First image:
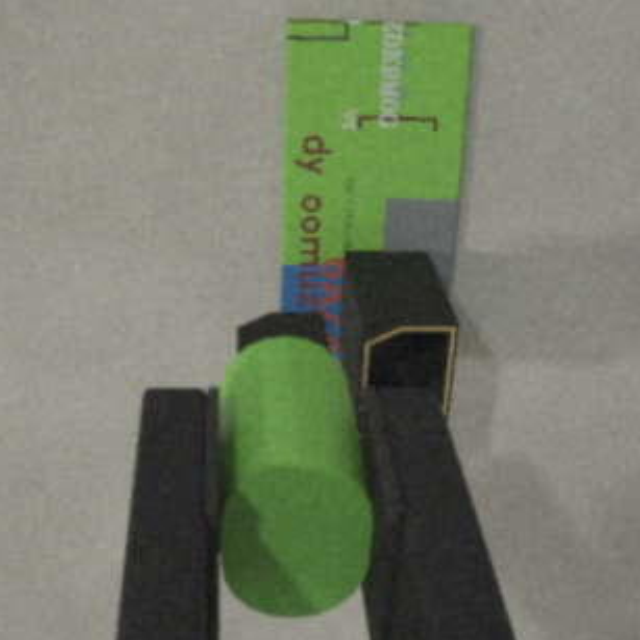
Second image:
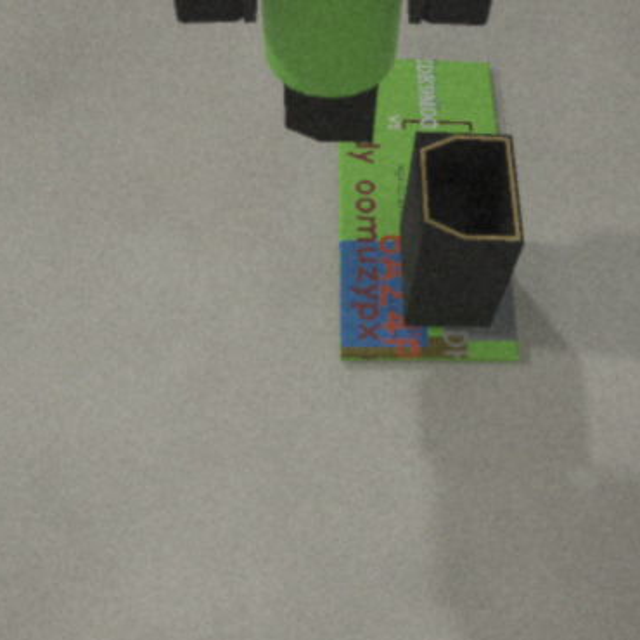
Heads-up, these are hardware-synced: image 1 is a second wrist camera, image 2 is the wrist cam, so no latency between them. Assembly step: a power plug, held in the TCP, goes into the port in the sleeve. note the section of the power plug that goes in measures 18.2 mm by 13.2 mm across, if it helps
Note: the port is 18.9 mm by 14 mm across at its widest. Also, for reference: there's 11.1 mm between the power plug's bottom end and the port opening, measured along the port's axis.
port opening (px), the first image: (406, 379)
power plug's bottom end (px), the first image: (278, 363)
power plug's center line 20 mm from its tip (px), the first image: (284, 428)
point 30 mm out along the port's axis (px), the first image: (435, 476)
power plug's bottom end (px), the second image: (328, 96)
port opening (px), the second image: (468, 185)
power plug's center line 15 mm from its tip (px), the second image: (330, 32)
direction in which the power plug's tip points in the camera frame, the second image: [-0.03, 0.28, 0.96]
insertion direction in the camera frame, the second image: [-0.03, 0.28, 0.96]
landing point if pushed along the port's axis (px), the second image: (327, 137)
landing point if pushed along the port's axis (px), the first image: (275, 331)
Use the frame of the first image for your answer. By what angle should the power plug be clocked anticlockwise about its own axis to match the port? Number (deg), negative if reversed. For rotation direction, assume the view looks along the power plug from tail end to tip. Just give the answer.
0
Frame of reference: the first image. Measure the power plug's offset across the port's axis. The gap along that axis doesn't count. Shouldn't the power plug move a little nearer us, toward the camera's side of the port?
No
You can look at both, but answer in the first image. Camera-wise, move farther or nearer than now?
Farther
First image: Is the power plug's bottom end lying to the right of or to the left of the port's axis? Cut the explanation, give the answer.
left
